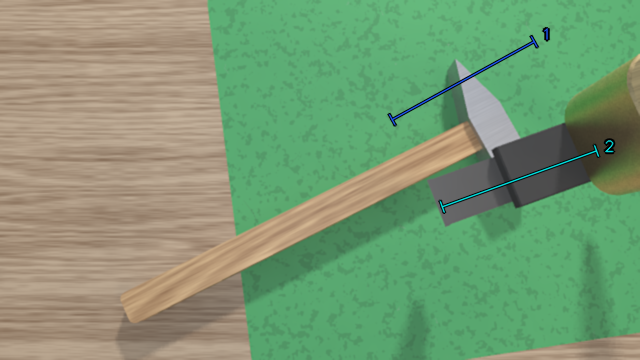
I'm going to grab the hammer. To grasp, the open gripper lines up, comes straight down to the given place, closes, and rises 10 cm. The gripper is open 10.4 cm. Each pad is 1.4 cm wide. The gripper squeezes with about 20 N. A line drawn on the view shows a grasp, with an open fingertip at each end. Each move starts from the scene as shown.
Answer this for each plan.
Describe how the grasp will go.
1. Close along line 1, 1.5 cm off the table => It's held firmly, and lifts cleanly.
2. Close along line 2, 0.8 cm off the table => It's held firmly, and lifts cleanly.
